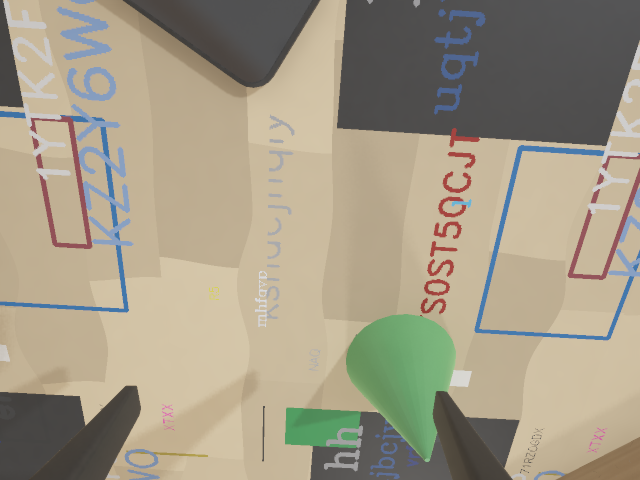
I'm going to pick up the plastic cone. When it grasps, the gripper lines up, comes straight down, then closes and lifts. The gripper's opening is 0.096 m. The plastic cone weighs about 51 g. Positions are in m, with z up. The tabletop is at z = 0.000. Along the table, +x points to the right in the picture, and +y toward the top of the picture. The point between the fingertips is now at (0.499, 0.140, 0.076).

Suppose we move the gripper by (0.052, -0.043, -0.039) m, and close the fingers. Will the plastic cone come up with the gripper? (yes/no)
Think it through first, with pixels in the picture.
Open fingertips: (306, 410) and (519, 414)
Their height above the table: 0.037 m
Way in: clear.
The fingers overlap it by 0.024 m from their tips.
Width at the pads: 0.023 m
Once gripped, the pads press on it about 25° from head-on.
Weight: about 51 g
Center of mass: (406, 381), 0.001 m horizontally from the middle of where it's gripped
The pads can hold that.
Answer: yes

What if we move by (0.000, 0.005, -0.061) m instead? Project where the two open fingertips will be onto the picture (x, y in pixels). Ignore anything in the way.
(192, 292) and (402, 295)

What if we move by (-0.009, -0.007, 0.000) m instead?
(114, 414) and (403, 419)

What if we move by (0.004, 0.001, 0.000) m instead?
(152, 394) and (448, 399)

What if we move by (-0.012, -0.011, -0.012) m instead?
(122, 397) and (388, 402)
